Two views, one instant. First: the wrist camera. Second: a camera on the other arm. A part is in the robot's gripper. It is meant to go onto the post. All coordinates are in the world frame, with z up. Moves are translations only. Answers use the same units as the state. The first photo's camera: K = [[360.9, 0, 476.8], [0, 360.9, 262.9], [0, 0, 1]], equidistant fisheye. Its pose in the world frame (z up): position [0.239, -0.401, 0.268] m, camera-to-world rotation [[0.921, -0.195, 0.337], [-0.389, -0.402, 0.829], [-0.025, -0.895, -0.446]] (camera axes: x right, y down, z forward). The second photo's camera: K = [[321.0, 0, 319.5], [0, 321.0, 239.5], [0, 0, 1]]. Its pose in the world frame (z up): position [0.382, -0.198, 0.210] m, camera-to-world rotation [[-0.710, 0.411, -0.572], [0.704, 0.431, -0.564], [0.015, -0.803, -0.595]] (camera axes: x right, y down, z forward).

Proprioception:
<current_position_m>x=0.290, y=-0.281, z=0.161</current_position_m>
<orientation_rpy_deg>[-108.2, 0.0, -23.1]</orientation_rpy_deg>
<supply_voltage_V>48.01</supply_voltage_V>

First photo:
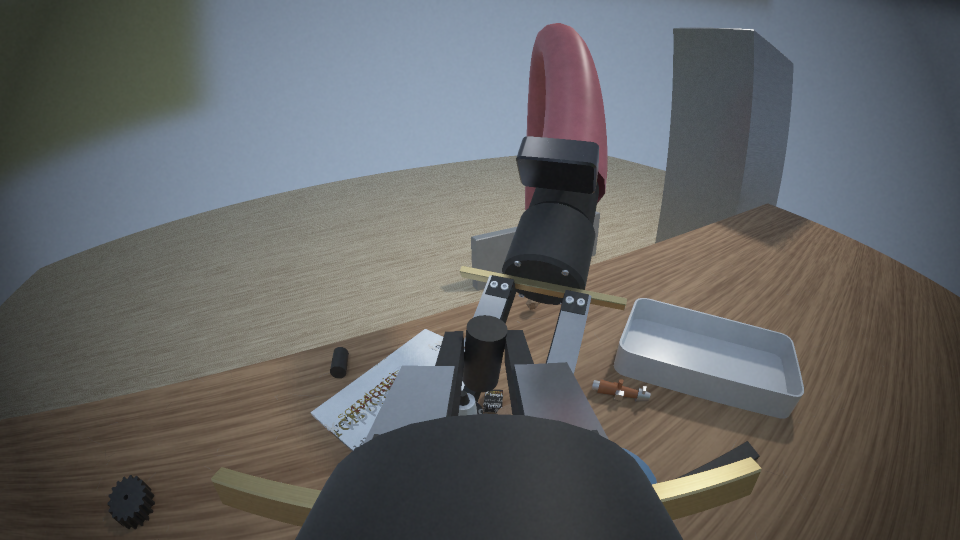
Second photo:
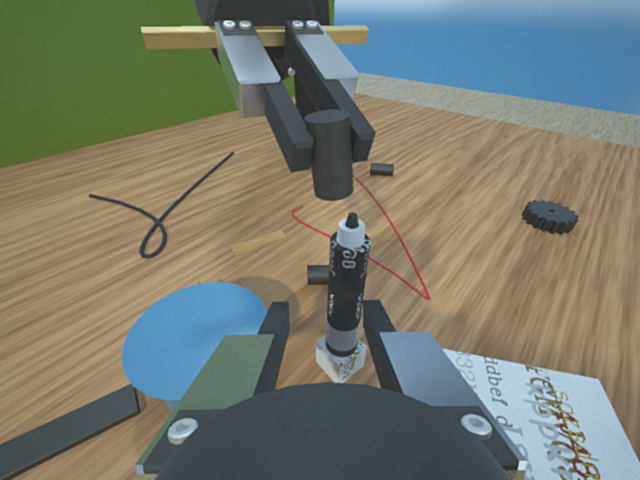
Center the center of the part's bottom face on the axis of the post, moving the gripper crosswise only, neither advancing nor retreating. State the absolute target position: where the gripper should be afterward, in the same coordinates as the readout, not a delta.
x=0.282, y=-0.275, z=0.161
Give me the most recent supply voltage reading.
48.01 V
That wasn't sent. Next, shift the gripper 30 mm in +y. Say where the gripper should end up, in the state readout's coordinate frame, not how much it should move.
x=0.290, y=-0.251, z=0.161
